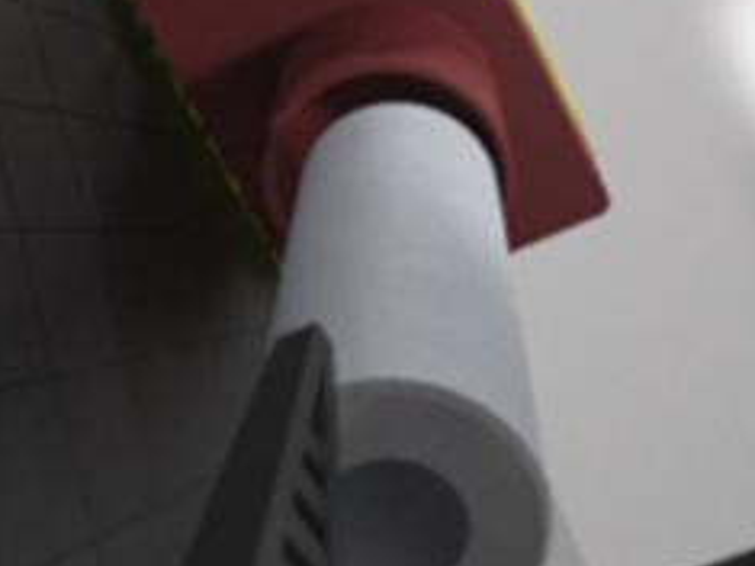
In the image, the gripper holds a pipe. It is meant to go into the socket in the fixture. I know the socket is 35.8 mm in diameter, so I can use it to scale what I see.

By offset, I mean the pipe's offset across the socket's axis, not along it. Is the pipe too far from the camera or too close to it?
Too close to the camera, by 1 mm.
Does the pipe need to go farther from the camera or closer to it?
Farther from the camera, by 1 mm.
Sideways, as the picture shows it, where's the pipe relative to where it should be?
Too far right
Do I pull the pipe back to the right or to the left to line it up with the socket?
left
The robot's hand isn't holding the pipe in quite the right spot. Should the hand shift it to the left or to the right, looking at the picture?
It should shift it to the left.
